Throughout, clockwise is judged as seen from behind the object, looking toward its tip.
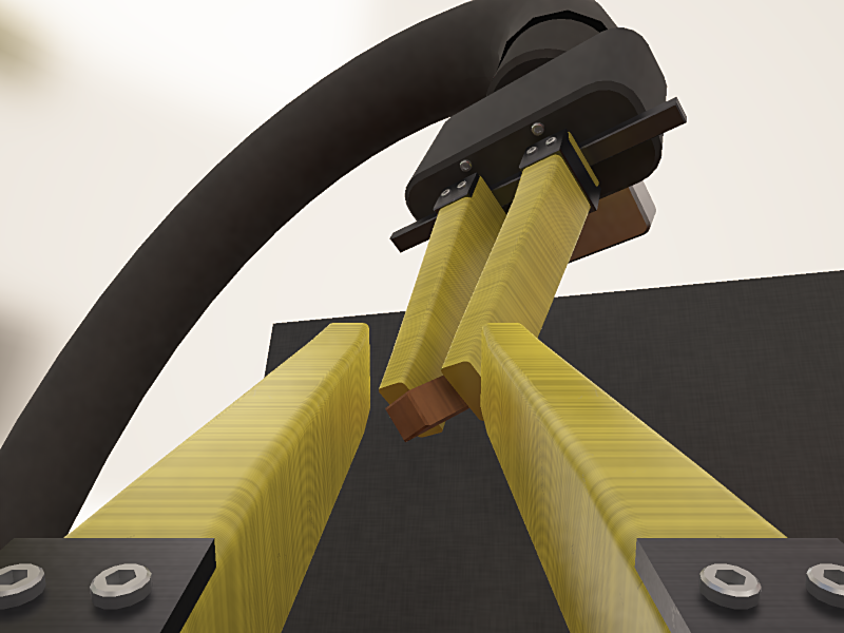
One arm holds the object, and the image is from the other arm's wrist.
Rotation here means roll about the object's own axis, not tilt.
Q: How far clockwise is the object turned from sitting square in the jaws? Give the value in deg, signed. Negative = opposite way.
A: 15
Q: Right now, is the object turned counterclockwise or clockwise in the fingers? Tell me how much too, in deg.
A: Clockwise, 15 degrees
